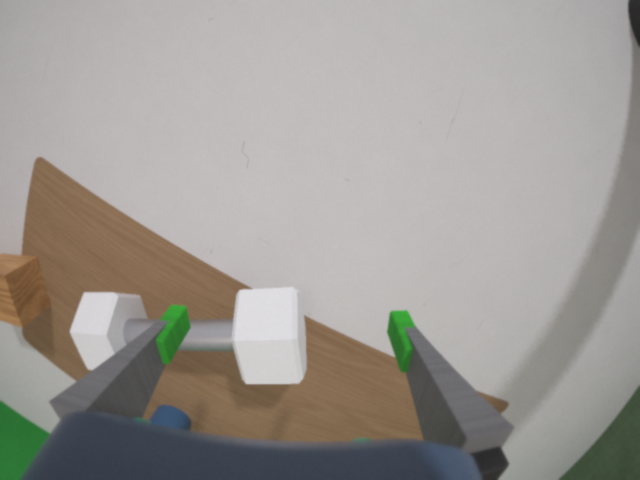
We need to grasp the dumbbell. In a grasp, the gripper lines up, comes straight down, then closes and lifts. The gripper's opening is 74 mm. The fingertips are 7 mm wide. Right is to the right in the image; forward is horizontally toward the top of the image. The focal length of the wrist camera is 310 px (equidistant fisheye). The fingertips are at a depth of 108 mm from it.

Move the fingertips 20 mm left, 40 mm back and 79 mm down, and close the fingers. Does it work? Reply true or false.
false
